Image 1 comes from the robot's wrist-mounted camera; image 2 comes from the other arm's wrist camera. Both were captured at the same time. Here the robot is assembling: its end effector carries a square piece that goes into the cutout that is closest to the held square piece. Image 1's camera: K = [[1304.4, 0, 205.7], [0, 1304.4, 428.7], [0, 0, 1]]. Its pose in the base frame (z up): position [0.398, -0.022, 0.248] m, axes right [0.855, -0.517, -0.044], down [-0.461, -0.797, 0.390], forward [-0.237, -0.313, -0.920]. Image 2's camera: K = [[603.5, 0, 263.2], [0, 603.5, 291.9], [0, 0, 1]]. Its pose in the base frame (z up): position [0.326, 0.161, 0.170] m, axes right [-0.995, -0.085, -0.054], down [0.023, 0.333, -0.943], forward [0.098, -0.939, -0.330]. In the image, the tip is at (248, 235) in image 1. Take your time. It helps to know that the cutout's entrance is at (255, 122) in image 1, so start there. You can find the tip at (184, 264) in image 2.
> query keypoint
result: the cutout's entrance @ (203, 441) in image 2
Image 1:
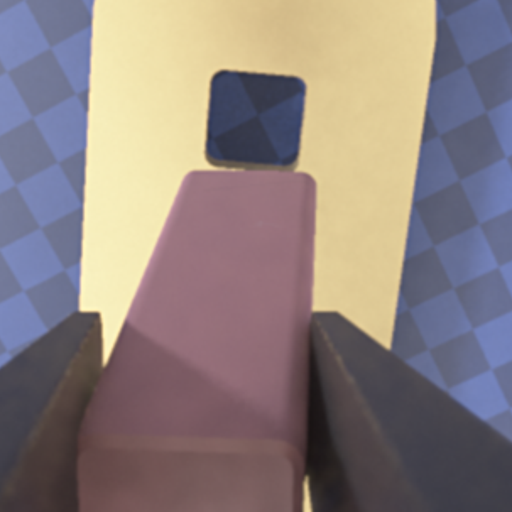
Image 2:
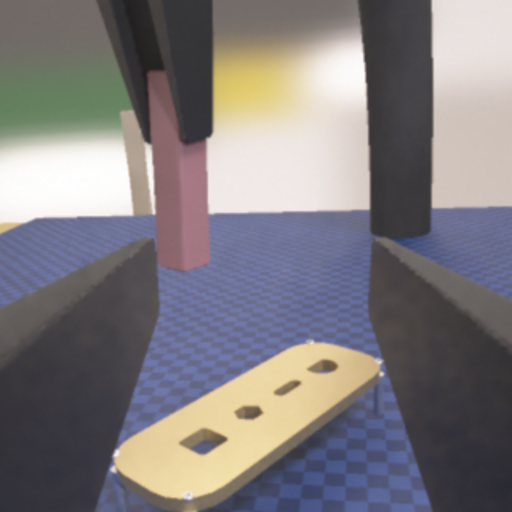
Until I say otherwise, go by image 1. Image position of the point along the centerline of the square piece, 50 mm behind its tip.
(209, 426)
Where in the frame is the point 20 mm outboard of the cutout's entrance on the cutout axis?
(253, 145)
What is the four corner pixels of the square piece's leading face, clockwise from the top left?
(187, 173), (311, 176), (307, 294), (188, 291)
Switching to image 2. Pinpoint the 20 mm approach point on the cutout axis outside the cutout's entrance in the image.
(199, 398)
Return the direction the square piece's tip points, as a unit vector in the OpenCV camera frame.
[-0.01, 0.95, 0.32]
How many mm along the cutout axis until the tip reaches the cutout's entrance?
77.2 mm
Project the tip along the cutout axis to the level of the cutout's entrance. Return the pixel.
(202, 442)
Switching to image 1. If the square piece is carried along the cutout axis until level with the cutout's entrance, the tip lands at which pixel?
(255, 116)
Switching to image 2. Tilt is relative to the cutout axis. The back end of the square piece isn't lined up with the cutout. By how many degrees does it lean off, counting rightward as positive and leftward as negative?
+3°
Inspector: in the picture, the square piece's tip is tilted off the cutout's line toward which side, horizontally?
Left
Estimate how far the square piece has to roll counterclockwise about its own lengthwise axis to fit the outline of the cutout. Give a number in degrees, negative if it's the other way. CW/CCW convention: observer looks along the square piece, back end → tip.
-5
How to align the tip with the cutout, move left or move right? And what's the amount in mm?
Right, 0.7 mm
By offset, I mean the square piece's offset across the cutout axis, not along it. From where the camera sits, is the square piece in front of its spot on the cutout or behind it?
in front
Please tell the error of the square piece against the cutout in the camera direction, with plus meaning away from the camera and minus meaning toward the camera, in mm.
-0.7 mm
